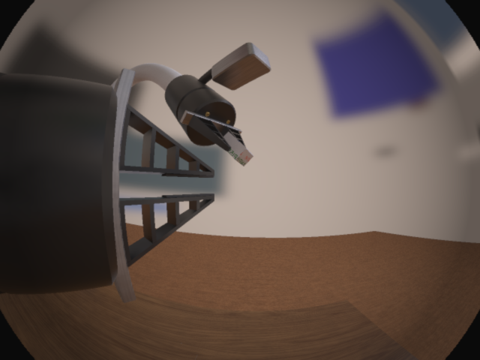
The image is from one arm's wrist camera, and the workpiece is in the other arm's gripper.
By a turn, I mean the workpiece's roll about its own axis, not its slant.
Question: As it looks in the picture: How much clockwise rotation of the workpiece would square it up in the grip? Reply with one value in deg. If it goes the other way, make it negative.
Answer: -19
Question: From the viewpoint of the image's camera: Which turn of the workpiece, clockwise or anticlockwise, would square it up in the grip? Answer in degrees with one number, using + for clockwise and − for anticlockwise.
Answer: -19
